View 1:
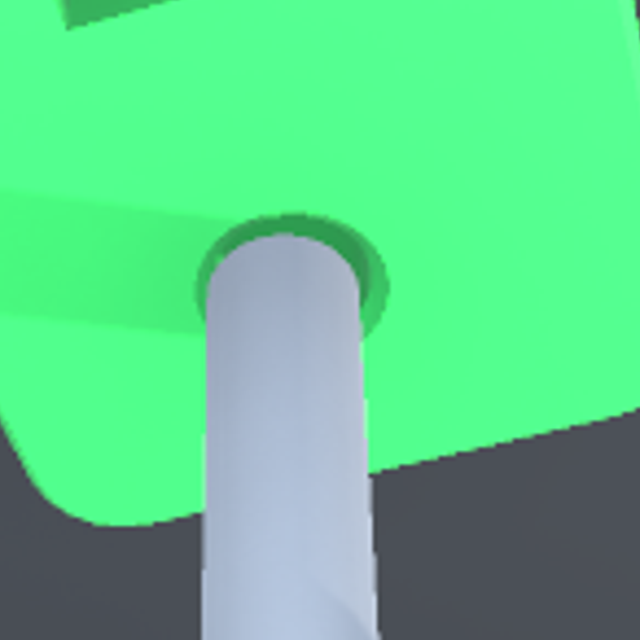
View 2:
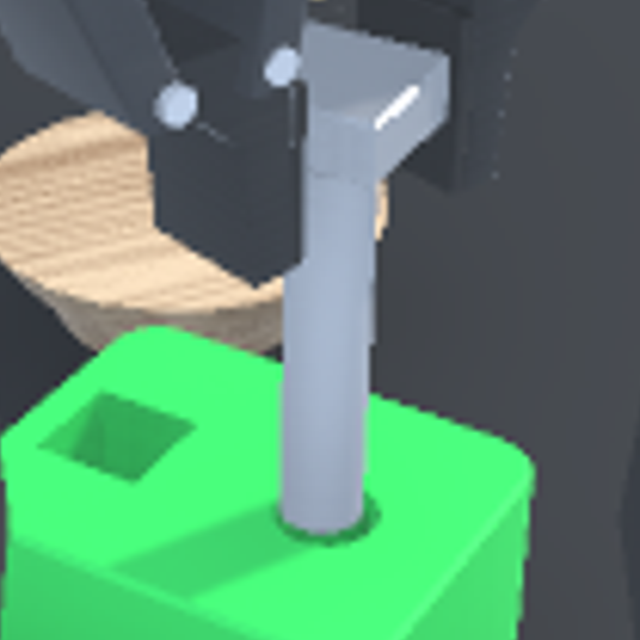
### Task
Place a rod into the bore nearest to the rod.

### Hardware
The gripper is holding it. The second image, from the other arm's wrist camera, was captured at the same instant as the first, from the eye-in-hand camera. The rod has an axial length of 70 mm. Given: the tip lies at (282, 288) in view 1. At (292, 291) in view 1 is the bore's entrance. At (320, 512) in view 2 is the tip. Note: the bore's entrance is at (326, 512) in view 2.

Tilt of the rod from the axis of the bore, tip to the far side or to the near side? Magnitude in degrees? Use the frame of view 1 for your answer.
0°
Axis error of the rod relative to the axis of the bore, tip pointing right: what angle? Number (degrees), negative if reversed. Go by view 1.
0
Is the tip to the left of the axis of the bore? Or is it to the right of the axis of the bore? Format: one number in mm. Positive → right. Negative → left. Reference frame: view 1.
-0.7
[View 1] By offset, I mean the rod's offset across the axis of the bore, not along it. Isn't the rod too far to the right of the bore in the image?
No
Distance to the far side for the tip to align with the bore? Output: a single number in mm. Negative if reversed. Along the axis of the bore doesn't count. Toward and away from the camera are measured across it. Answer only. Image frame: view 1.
0.4
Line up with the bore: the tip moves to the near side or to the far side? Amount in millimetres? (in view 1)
far side, 0.4 mm
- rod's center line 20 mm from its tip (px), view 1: (286, 460)
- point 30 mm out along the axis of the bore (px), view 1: (298, 559)
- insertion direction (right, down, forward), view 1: [0.00, -0.75, 0.66]
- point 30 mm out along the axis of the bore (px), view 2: (332, 336)
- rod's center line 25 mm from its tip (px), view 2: (325, 367)
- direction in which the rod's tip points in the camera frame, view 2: [-0.01, 0.83, 0.56]
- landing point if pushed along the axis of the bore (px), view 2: (320, 513)
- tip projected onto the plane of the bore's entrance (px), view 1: (282, 287)
